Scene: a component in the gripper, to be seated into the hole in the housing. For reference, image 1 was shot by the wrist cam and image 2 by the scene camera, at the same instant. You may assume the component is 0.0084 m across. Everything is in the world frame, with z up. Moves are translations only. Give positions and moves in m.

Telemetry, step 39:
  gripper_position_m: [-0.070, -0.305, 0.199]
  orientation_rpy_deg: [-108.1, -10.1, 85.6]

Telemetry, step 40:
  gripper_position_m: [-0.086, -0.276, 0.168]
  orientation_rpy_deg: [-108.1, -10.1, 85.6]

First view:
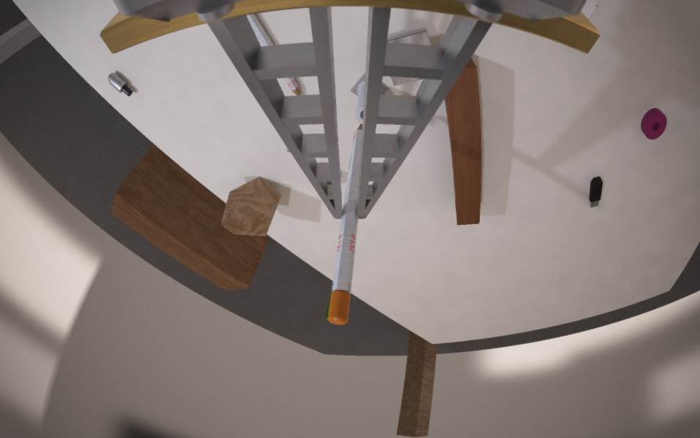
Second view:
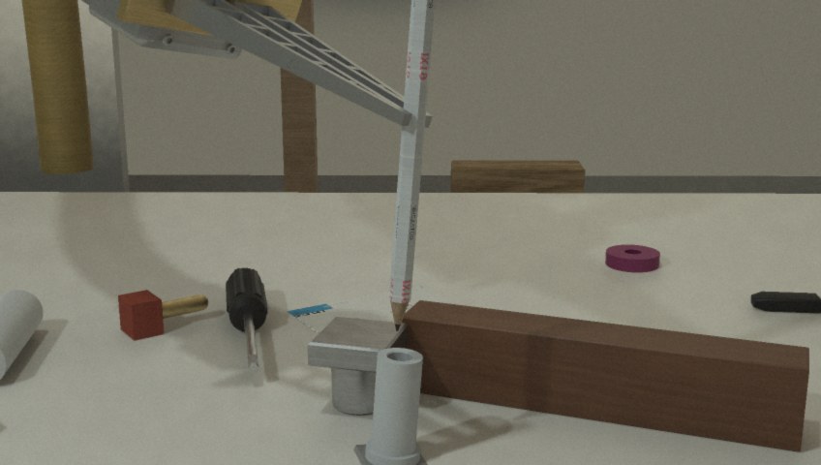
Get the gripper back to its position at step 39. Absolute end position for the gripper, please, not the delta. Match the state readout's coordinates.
[-0.070, -0.305, 0.199]
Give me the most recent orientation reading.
[-108.1, -10.1, 85.6]
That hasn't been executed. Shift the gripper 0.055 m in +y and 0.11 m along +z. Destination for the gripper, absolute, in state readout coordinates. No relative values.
[-0.086, -0.221, 0.278]
